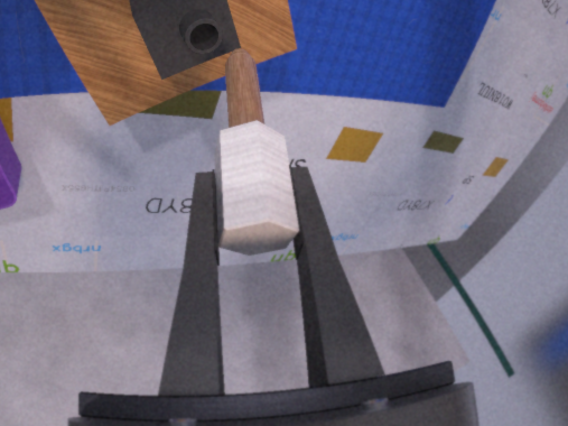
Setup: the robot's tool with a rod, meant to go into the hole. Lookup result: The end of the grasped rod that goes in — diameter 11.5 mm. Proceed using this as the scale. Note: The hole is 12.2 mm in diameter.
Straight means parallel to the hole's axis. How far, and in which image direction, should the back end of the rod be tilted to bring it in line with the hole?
14° to the right
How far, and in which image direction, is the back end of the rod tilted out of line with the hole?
14° to the left
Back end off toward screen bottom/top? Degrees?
Toward screen bottom, 12°
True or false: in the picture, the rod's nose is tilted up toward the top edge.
True
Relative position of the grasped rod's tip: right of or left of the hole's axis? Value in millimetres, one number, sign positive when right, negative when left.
9.8
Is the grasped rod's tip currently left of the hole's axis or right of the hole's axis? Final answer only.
right
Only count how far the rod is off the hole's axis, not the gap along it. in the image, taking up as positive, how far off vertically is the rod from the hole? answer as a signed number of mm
-2.5 mm
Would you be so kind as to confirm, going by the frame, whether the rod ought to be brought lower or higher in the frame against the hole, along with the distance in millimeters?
Higher, 2.5 mm
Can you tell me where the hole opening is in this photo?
(204, 36)
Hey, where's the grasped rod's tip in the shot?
(239, 54)
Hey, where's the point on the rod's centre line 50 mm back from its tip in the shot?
(249, 157)
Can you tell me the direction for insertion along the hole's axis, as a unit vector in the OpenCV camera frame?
[-0.30, -0.70, 0.65]
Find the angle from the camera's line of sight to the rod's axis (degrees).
37°
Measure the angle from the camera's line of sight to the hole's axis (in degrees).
25°
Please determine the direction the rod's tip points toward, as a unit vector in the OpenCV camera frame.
[-0.06, -0.85, 0.52]
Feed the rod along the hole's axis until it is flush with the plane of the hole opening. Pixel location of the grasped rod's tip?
(227, 39)
